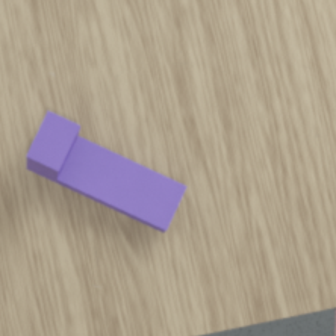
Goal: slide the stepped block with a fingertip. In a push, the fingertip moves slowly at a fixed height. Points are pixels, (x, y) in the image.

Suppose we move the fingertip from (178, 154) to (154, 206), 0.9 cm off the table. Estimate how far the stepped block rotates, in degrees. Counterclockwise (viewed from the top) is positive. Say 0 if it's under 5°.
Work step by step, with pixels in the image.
In the image, it goes mostly down.
The center of mass is at (88, 167).
The push's line passes right of the center of mass.
Pushing down, right of the center of mass, turns it clockwise.
Answer: -27
